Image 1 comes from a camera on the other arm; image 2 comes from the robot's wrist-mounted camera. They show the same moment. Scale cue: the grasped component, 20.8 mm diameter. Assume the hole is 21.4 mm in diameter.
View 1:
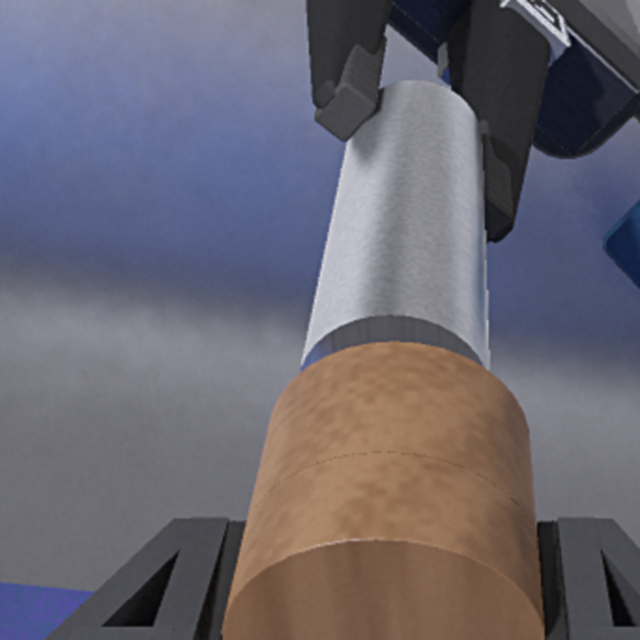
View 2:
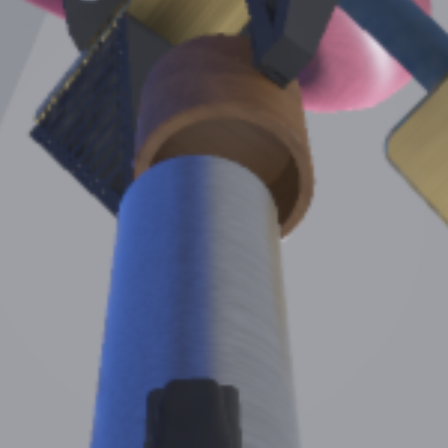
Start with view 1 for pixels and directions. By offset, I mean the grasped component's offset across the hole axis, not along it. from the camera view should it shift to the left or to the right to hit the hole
to the right
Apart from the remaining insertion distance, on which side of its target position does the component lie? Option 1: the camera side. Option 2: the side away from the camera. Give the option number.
2
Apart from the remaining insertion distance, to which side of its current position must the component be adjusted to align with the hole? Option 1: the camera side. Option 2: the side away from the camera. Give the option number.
1
